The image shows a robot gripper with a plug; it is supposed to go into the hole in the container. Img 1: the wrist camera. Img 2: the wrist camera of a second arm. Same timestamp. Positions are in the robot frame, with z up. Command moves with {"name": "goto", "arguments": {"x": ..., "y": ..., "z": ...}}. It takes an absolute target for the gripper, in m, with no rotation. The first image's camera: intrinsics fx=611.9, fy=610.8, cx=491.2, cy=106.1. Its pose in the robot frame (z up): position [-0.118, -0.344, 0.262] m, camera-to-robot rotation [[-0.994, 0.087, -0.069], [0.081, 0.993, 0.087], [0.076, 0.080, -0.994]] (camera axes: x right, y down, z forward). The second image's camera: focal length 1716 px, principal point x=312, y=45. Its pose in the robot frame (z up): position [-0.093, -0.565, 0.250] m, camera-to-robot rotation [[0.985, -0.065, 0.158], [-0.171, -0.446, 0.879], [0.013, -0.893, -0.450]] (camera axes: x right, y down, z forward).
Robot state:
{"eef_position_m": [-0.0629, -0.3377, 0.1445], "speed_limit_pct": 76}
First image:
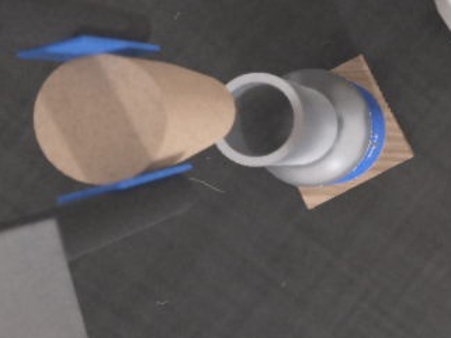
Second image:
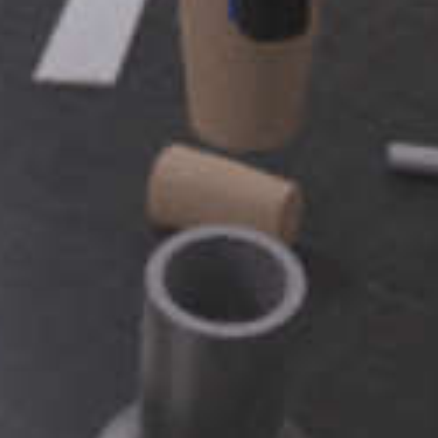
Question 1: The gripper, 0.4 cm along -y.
{"name": "goto", "arguments": {"x": -0.0629, "y": -0.3417, "z": 0.1445}}
